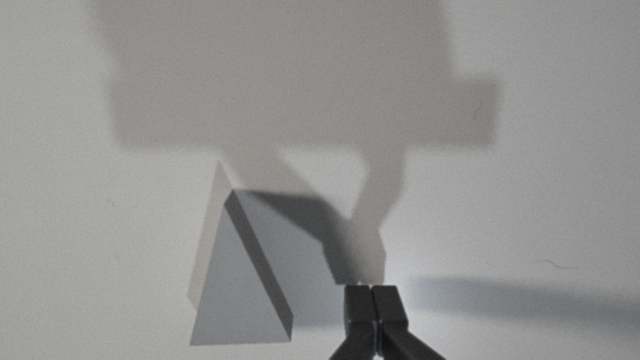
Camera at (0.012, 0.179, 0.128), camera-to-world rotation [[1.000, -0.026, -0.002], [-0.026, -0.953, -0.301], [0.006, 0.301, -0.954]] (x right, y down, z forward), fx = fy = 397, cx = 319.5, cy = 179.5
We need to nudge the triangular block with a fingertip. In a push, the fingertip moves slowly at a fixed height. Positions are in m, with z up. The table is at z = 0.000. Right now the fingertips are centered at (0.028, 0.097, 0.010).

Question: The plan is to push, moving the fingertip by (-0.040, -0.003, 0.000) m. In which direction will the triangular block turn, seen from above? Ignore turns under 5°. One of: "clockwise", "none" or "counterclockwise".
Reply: clockwise

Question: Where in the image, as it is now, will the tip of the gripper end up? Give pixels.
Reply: (255, 311)

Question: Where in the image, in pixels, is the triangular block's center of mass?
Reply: (239, 288)

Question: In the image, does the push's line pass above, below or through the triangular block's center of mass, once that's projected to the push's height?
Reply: Below it
